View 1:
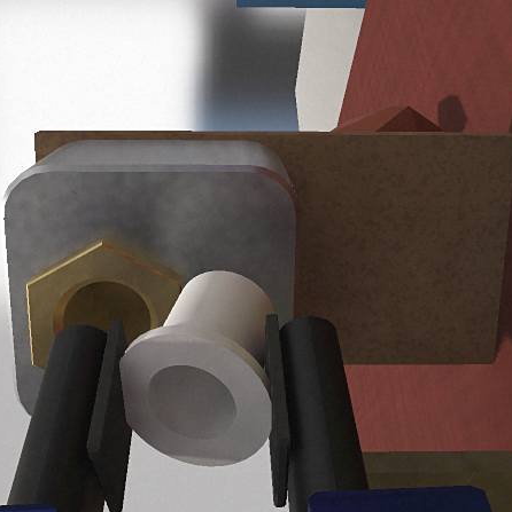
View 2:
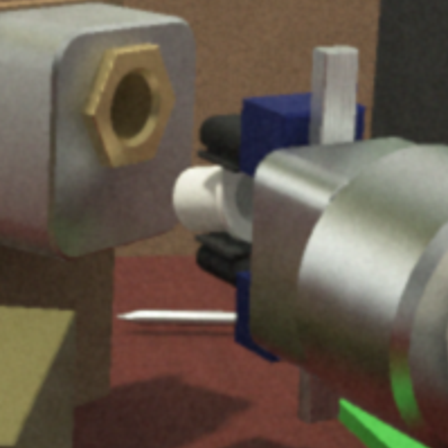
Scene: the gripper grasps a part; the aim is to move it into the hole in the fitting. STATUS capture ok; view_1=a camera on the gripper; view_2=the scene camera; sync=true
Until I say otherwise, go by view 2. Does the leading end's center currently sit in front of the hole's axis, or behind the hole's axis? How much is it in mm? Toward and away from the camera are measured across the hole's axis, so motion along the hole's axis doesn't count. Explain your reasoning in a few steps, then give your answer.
View 2: leading end at (197, 200), hole at (135, 106)
View 1: leading end at (226, 313), hole at (105, 325)
Let g be the gap along the axis, d the offset away from view 2's camera, and s the offset downward in view 2
s ≈ 21.6 mm
In view 2 it looks 20.9 mm out along the axis: 0.81 g + 0.59 d - 0.02 s = 20.9
In view 1 it looks -9.1 mm out along the axis: 0.52 g - 0.84 d - 0.11 s = -9.1
Solving: g = 14.1 mm, d = 16.8 mm
Answer: behind, 16.8 mm

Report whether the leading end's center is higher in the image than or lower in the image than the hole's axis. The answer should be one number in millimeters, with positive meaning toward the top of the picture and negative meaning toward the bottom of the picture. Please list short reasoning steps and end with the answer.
Leading end at (197, 200), hole at (135, 106)
Gap along the axis ≈ 14.2 mm
Pushed straight in, it lands at (155, 190)
Its miss has a component of 77.9 px toward the bottom of the picture
Scale that way ≈ 3.61 px/mm
Offset = 77.9 / 3.61 = 21.6 mm
Answer: -21.6

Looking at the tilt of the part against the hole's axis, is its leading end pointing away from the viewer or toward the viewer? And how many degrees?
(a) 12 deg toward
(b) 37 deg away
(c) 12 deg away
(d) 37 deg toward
c

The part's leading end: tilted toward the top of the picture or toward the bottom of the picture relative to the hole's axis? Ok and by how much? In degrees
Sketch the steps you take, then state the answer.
Leading end at (197, 200)
20 mm back along its center line: (249, 198)
If it were straight, that would be at (257, 213)
The difference has a component of 13.9 px toward the top of the picture
At about 3.65 px/mm, that's 13.9 / 3.65 = 3.8 mm
Its rear end leans asin(3.8 / 20) = 11° that way, so its leading end points toward the bottom of the picture
Answer: down, 11 deg
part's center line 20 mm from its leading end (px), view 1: (193, 396)
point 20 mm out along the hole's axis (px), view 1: (80, 385)
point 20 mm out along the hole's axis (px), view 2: (196, 119)
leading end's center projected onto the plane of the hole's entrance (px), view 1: (226, 279)
